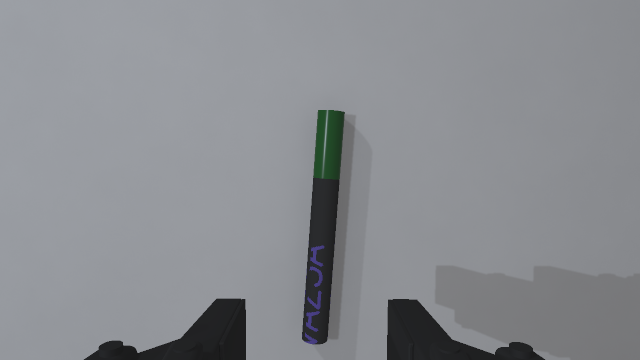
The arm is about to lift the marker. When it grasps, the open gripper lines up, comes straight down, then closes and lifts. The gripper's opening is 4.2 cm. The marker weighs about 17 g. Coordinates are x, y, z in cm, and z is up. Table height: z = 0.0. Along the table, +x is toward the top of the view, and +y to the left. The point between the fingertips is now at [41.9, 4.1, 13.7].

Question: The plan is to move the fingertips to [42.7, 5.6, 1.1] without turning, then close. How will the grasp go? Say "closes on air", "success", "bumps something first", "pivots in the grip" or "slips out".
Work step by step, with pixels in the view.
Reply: Open fingertips: [257, 227] and [327, 227]
Their height above the table: 1.1 cm
Way in: a finger hits the marker at [328, 212].
Answer: bumps something first

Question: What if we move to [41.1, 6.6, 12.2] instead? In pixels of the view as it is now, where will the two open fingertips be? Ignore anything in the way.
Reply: [178, 335] and [303, 336]

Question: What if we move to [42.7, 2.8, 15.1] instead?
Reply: [287, 323] and [447, 324]

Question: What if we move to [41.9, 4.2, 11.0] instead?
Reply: [255, 299] and [371, 300]

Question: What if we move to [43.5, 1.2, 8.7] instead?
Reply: [336, 240] and [437, 241]

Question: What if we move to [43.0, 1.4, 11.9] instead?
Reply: [335, 277] and [458, 277]
